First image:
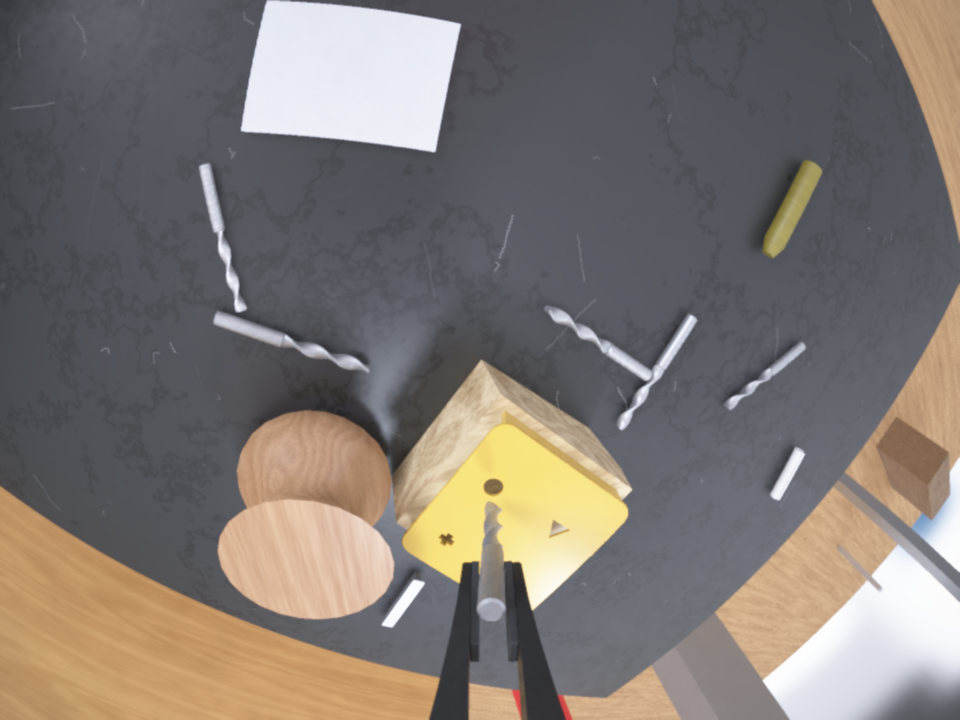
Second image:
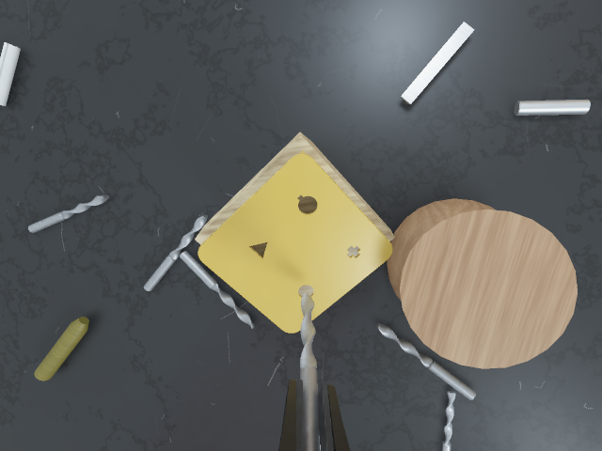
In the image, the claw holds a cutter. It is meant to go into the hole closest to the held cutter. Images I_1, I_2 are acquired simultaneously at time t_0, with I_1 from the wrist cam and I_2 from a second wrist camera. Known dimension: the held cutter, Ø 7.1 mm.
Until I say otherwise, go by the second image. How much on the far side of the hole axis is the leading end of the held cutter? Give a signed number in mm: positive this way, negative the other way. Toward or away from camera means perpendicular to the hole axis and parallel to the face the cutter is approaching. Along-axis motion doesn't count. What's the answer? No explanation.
-3.3

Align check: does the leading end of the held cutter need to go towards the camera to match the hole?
no

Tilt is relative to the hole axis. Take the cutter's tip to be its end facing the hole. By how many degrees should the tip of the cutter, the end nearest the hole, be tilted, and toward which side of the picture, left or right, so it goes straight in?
3.1° to the left

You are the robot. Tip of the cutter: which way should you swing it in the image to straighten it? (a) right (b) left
b

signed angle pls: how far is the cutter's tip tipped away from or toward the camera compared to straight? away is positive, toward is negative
-10.2°

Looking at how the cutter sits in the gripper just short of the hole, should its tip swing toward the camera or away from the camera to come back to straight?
Its tip should swing 10.2° away from the camera.
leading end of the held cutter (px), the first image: [493, 507]
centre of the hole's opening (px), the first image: [493, 487]
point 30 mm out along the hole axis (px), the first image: [492, 524]
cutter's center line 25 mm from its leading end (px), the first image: [493, 529]
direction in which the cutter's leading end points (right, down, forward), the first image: [0.03, -0.03, 1.00]
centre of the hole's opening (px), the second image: [306, 291]
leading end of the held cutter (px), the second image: [307, 297]
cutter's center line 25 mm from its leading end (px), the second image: [308, 334]
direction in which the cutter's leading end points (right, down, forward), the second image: [0.01, -0.51, 0.86]
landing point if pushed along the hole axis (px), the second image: [306, 286]
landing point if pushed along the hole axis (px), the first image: [493, 494]
